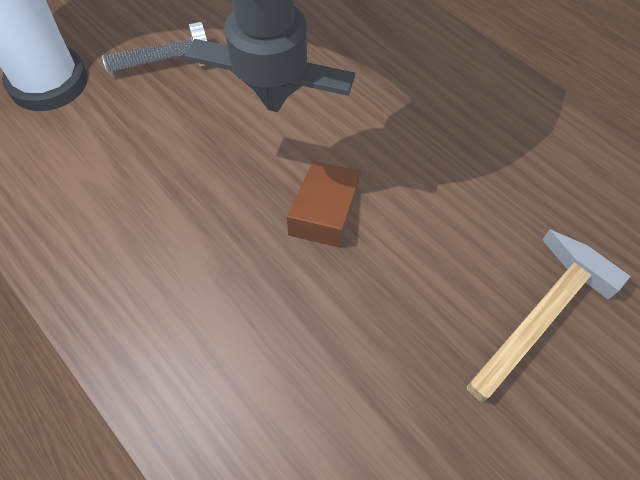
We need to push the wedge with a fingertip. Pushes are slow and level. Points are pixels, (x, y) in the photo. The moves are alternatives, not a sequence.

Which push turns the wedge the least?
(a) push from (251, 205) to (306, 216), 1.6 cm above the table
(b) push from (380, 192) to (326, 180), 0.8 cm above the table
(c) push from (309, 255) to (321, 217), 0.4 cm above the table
(c)

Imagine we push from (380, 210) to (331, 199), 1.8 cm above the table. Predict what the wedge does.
It slides, and turns counterclockwise by about 10° (seen from above).

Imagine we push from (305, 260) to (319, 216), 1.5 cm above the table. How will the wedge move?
It slides along with almost no turn.

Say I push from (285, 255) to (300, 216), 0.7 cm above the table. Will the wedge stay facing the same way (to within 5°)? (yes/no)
no

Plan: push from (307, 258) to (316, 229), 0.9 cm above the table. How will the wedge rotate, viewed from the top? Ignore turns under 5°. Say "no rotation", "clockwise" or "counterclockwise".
no rotation

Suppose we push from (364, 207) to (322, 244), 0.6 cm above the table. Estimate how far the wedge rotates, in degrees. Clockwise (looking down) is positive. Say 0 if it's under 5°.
29

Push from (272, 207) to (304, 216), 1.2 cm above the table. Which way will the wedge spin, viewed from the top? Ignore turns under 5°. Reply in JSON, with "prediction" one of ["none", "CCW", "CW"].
{"prediction": "CCW"}

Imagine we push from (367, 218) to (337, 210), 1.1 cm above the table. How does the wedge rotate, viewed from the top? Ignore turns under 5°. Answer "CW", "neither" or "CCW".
neither
